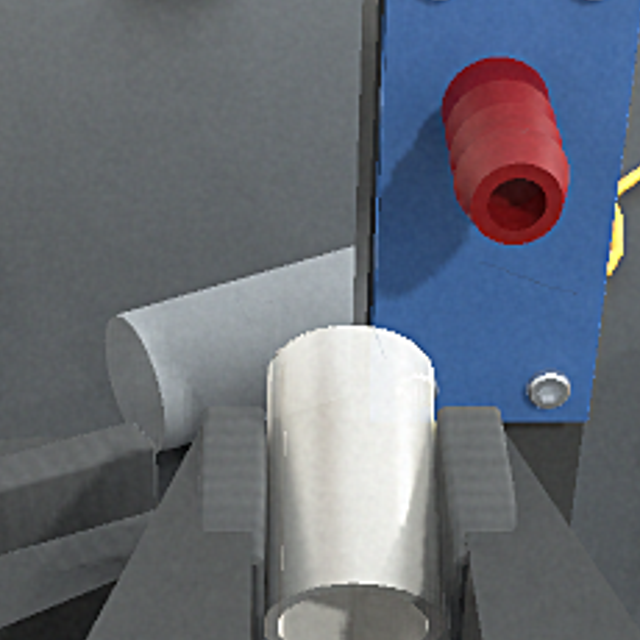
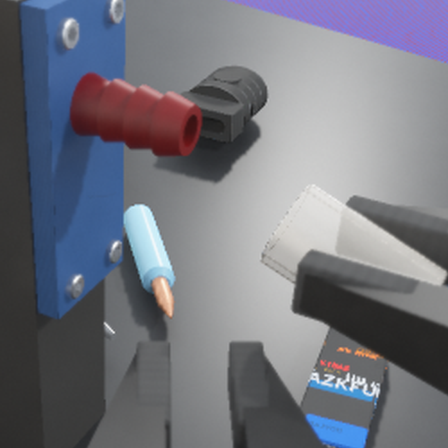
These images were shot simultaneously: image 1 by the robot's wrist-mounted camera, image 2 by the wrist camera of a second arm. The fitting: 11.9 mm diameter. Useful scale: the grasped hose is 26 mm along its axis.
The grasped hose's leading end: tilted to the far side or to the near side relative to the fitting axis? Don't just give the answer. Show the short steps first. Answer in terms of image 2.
If it were straight, the grasped hose would be seen about 74° from end-on
It's seen about 84° from end-on
Its back end leans 84 - 74 = 10° to the far side, so its leading end points to the near side
Answer: near side
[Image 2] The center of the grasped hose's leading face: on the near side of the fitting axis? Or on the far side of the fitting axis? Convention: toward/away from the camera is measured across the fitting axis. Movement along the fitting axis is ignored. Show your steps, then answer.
Image 2: leading end at (285, 222), fitting at (190, 130)
Image 1: leading end at (350, 373), fitting at (517, 204)
Let g be the gap along the axis, d the offset away from image 2's camera, and s the offset downward in image 2
s ≈ 10.8 mm
In image 2 it looks 18.5 mm out along the axis: 0.92 g + 0.39 d - 0.01 s = 18.5
In image 1 it looks -17.7 mm across the axis (right is positive): 0.72 d - 0.69 s = -17.7
Solving: g = 26.3 mm, d = -14.2 mm
Answer: near side
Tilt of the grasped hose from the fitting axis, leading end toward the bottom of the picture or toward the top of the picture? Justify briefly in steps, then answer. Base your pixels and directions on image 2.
Leading end at (285, 222)
10 mm back along its center line: (336, 257)
If it were straight, that would be at (344, 239)
The difference has a component of 19.5 px toward the bottom of the picture
At about 6.37 px/mm, that's 19.5 / 6.37 = 3.1 mm
Its back end leans asin(3.1 / 10) = 18° that way, so its leading end points toward the top of the picture
Answer: up
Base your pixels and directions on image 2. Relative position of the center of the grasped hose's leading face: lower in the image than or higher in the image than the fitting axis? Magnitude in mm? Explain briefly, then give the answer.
Leading end at (285, 222), fitting at (190, 130)
Gap along the axis ≈ 26.1 mm
Pushed straight on, it lands at (144, 183)
Its miss has a component of 62.4 px toward the bottom of the picture
Scale that way ≈ 5.79 px/mm
Offset = 62.4 / 5.79 = 10.8 mm
Answer: lower, 10.8 mm
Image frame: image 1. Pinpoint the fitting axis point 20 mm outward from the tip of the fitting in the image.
(540, 310)
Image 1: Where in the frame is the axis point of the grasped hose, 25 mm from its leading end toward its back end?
(353, 620)
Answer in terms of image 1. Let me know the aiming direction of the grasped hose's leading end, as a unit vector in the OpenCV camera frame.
[0.01, -0.84, 0.54]
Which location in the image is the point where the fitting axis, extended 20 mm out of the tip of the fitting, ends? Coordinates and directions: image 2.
(292, 156)
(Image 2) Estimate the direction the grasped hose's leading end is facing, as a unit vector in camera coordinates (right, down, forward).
[-0.81, -0.57, 0.12]
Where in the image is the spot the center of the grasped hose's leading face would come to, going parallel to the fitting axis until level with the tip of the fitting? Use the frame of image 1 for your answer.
(341, 229)
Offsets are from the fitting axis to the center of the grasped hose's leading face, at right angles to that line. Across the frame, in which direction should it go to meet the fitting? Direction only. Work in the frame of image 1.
right
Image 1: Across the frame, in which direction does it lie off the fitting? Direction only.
left
